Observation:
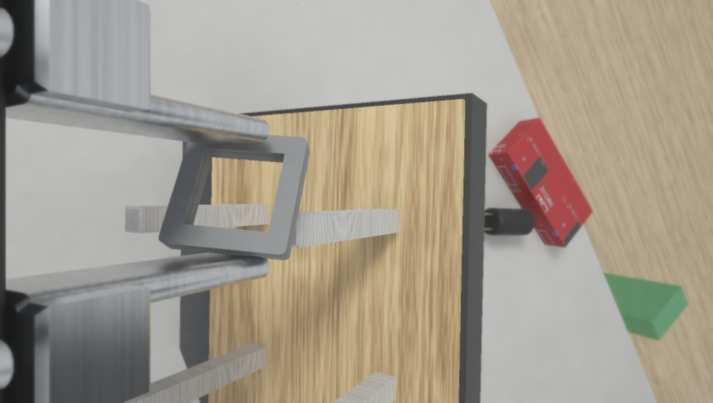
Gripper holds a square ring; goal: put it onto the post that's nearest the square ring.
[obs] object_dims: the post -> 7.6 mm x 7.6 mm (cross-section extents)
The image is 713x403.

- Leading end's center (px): (241, 196)
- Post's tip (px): (285, 230)
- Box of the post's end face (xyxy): [274, 216, 296, 244]
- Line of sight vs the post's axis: 38°
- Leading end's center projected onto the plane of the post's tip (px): (274, 196)
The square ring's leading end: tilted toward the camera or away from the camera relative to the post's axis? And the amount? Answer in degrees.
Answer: Away, 25°
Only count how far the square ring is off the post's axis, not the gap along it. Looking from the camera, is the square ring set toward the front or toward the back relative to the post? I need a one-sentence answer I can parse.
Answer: It is set toward the back.
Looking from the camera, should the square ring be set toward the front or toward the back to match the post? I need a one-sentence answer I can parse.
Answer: It should be set toward the front.
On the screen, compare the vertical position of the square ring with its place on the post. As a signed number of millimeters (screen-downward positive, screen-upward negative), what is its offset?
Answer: -7.9 mm
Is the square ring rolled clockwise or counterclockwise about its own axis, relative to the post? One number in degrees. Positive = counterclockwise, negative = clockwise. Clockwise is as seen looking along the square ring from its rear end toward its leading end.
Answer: 1
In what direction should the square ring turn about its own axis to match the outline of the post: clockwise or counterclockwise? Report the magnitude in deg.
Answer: Clockwise, 1°
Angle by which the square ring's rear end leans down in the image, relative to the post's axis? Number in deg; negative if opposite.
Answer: -23
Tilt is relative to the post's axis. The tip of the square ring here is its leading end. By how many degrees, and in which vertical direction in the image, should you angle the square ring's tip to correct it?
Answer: 23° up
